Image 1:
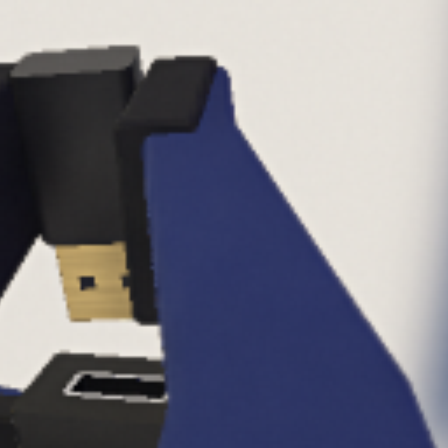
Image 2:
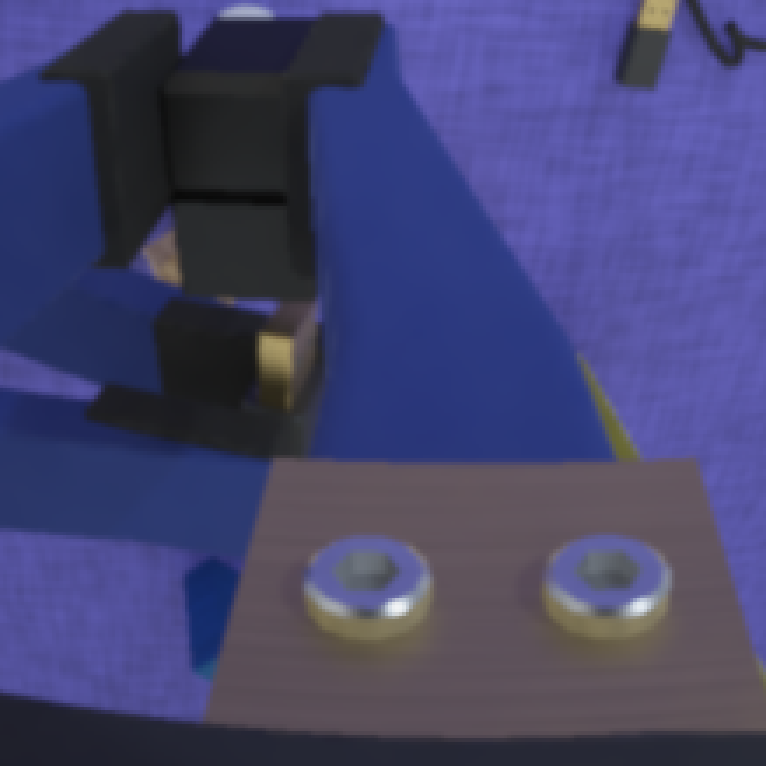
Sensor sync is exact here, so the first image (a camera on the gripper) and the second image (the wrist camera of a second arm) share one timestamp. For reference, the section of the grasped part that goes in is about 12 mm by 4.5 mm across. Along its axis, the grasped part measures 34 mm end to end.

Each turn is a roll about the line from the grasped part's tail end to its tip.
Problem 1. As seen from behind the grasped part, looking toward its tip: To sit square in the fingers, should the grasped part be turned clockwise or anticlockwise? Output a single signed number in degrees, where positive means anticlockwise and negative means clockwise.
0
